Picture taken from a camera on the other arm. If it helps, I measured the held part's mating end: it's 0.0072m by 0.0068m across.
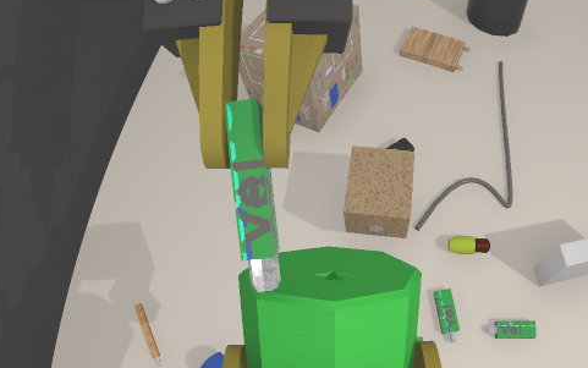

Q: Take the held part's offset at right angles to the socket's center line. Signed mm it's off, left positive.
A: 16.9 mm

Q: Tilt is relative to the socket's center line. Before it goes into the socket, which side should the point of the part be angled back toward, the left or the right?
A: It should be angled back toward the left.

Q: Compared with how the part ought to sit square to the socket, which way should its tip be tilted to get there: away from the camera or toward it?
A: Away from the camera

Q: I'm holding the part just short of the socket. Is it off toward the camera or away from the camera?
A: It's off toward the camera.

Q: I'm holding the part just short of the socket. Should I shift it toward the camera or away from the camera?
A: I should shift it away from the camera.

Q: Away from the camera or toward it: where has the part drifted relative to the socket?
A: Toward it
